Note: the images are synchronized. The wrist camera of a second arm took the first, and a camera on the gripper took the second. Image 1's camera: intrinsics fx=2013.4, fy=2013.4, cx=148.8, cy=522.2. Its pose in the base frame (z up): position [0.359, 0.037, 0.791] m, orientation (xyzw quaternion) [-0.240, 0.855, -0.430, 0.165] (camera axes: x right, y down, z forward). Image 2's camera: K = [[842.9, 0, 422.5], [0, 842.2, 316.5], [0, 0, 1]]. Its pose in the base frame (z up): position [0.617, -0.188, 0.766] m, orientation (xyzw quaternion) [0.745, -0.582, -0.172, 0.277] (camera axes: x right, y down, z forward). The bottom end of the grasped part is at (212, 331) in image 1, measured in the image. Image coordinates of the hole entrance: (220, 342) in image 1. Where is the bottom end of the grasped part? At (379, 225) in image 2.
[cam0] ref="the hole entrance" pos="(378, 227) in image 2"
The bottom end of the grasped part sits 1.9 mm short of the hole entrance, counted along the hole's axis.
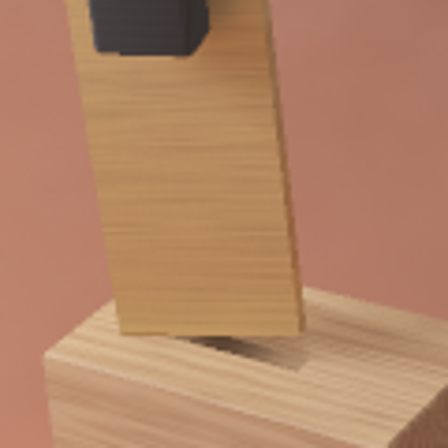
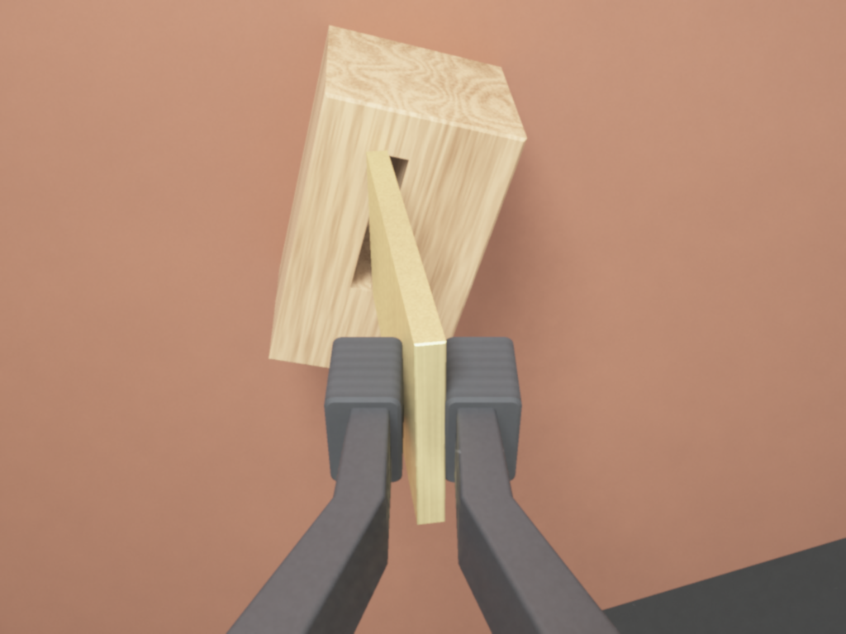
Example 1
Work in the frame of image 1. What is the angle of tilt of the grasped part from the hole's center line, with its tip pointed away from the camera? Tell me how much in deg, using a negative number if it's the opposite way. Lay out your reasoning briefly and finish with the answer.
If it were straight, the grasped part would be seen about 60° from end-on
It's seen about 66° from end-on
Its back end leans 66 - 60 = 6° away from the camera, so its tip points toward the camera
=> -6
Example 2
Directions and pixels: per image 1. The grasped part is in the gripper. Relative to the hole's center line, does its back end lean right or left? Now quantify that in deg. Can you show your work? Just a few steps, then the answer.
Tip at (212, 331)
30 mm back along its center line: (189, 166)
If it were straight, that would be at (201, 172)
The difference has a component of 12.0 px left
At about 6.08 px/mm, that's 12.0 / 6.08 = 2.0 mm
Its back end leans asin(2.0 / 30) = 4° that way, so its tip points right
=> 4 degrees left
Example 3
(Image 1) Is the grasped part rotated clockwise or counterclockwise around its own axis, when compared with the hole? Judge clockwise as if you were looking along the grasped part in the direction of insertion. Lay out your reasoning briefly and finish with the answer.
Across its tip, its midline runs from (124, 330) to (303, 332)
Matched to the hole, that would run from (135, 320) to (293, 342)
So it's rolled about 15° counterclockwise
=> counterclockwise
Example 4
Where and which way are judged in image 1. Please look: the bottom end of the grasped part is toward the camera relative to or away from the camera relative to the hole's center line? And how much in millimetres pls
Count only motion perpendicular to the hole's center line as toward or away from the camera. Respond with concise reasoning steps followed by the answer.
Image 1: tip at (212, 331), hole at (220, 342)
Image 2: tip at (379, 225), hole at (378, 227)
Let g be the gap along the axis, d the offset away from image 1's camera, and s the offset to the right in image 1
s ≈ -1.3 mm
In image 1 it looks 2.0 mm out along the axis: 0.86 g + 0.5 d = 2.0
In image 2 it looks 0.3 mm across the axis (right is positive): 0.95 d + 0.31 s = 0.3
Solving: g = 1.9 mm, d = 0.7 mm
=> 0.7 mm away
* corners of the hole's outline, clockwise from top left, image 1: (133, 327), (148, 315), (311, 358), (297, 371)
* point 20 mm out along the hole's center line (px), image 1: (214, 238)
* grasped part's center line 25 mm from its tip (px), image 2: (393, 285)
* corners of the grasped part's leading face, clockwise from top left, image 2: (365, 151), (387, 149), (392, 292), (372, 294)
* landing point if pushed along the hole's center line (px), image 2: (379, 220)
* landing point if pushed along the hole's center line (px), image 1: (212, 340)
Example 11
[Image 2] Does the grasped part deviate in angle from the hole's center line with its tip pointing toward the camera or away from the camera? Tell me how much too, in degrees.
6 degrees away
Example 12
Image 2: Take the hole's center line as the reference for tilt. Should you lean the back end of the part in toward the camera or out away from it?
away
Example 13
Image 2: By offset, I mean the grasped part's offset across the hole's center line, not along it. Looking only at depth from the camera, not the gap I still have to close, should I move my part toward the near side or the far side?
Toward the far side.
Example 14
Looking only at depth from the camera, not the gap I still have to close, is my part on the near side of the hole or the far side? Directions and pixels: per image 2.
It's on the near side.
